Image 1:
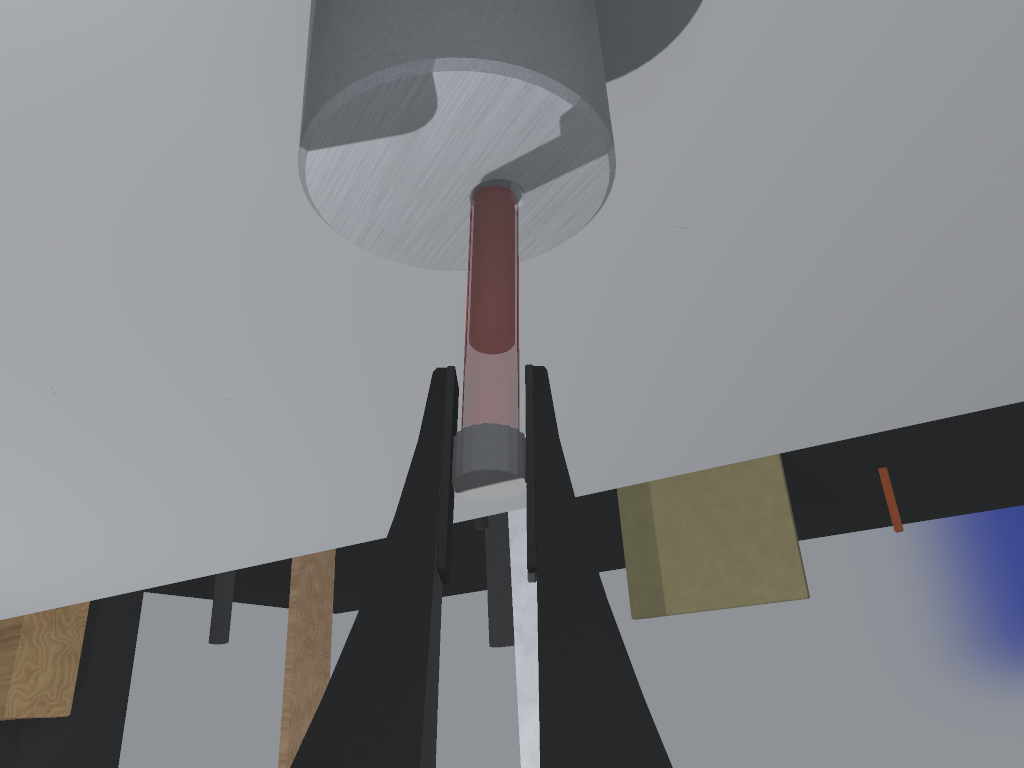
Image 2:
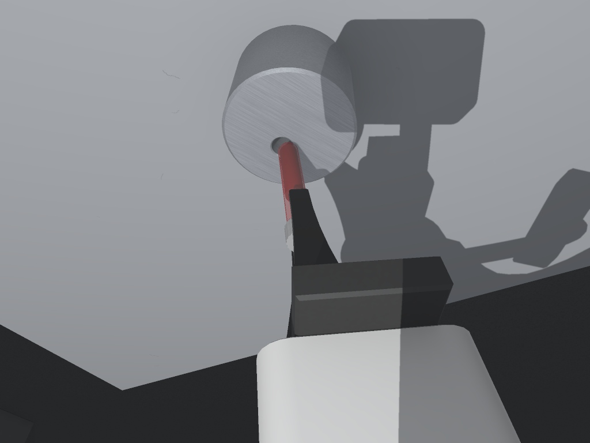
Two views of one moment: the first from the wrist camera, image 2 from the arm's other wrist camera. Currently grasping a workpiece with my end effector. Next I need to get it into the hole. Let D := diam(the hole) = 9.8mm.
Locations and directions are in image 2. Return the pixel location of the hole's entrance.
(282, 147)

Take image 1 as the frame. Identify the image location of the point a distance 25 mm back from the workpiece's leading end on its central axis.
(492, 304)

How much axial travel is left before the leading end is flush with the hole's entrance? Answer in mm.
3.0 mm

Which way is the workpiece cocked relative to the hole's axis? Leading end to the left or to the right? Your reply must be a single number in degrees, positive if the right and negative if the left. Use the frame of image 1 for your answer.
3

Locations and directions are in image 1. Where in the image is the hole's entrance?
(497, 197)

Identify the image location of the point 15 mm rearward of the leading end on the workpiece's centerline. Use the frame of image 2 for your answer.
(290, 169)

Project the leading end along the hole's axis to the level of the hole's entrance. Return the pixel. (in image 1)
(493, 188)

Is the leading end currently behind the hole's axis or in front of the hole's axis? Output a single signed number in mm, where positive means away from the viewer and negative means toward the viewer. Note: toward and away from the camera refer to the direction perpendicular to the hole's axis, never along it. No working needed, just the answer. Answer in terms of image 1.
-2.8

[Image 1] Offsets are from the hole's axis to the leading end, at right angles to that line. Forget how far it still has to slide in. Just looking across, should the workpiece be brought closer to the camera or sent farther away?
farther away

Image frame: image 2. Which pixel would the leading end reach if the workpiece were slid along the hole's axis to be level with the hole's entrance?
(288, 146)

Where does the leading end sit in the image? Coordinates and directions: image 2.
(287, 150)

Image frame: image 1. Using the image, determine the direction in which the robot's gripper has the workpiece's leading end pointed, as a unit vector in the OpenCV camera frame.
[0.00, -0.85, 0.53]

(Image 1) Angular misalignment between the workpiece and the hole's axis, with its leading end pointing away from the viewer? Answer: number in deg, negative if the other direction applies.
8

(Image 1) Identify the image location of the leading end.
(494, 201)

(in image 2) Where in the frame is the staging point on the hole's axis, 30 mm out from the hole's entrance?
(277, 189)
